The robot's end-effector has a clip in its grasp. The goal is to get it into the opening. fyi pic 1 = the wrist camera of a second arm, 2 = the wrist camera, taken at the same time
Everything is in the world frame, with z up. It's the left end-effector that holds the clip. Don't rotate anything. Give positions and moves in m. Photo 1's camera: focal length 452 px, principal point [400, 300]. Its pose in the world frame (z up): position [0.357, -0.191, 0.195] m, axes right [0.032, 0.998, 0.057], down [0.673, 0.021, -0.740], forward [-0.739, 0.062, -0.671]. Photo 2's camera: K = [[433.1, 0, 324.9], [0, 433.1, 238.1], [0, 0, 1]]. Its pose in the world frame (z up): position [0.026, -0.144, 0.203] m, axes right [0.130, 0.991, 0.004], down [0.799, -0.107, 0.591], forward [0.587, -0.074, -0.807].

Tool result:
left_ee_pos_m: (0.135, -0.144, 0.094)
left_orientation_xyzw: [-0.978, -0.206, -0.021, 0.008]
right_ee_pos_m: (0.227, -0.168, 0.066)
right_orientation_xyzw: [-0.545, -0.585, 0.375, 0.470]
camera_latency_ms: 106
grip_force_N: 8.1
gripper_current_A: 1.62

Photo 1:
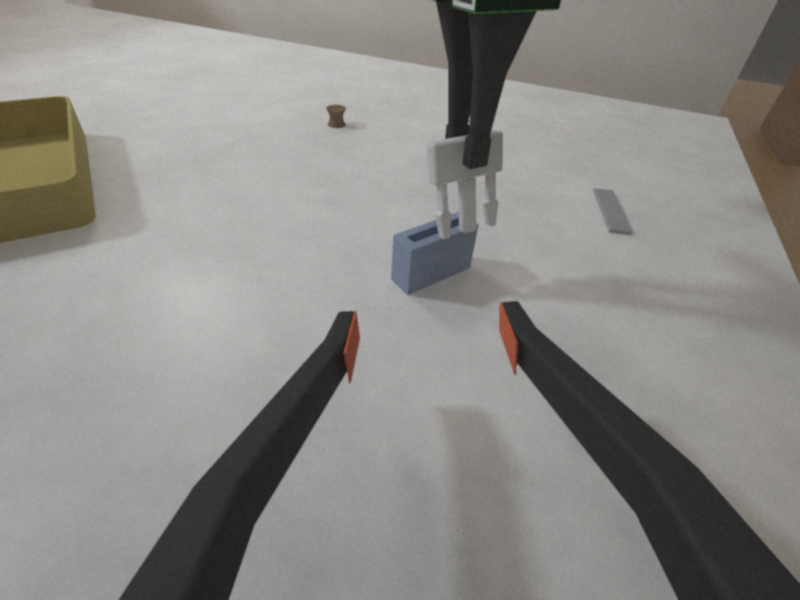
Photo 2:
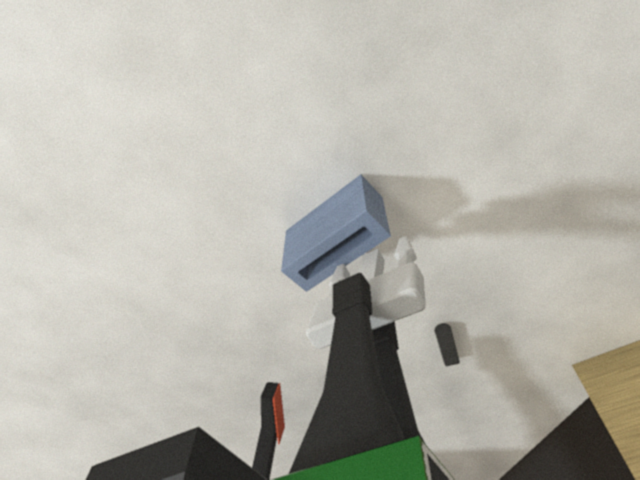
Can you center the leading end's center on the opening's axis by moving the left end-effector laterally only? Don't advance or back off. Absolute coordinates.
(0.132, -0.161, 0.094)
